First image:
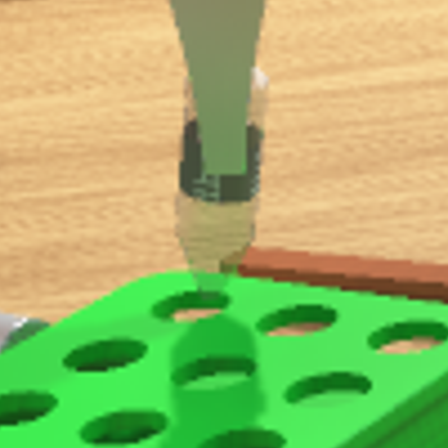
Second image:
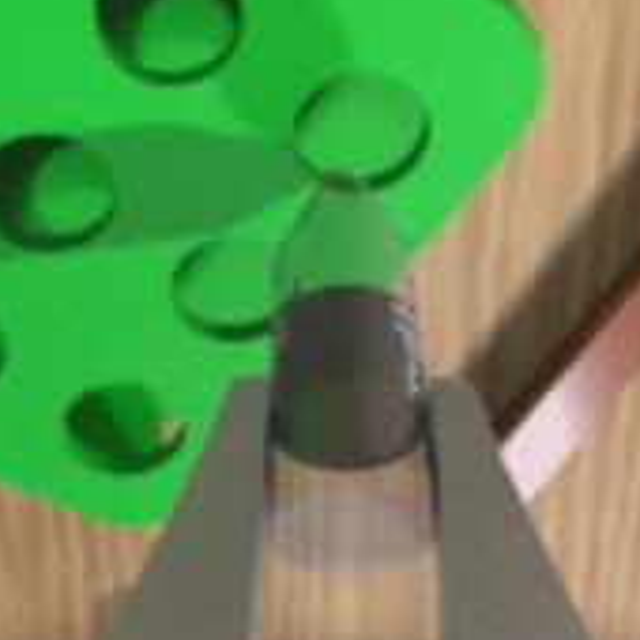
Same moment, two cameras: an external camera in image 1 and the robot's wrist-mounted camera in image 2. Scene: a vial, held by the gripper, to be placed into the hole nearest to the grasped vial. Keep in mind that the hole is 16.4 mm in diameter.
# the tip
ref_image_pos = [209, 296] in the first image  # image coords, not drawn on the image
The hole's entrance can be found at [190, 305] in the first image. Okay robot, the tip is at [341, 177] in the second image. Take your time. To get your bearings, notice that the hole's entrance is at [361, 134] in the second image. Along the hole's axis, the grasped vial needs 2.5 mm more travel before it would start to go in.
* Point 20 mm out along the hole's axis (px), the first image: [175, 211]
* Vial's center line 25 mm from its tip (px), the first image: [219, 180]
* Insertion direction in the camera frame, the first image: [0.11, 0.91, 0.40]
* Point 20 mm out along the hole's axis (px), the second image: [385, 227]
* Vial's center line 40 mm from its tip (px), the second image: [351, 470]
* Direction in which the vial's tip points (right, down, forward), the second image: [-0.02, -0.69, 0.72]
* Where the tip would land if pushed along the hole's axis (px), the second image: [338, 166]
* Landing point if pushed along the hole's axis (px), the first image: [211, 307]
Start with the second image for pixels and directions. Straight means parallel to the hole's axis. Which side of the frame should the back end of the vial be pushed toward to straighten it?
Right
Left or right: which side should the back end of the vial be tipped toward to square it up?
Right
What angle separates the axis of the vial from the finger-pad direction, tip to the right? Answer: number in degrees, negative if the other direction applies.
-2
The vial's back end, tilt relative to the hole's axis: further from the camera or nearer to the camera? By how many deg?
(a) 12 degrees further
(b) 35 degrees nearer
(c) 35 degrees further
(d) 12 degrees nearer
a
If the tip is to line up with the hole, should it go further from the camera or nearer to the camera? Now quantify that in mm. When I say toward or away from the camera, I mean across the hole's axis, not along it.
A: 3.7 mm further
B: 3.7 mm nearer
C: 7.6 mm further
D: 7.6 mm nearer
B
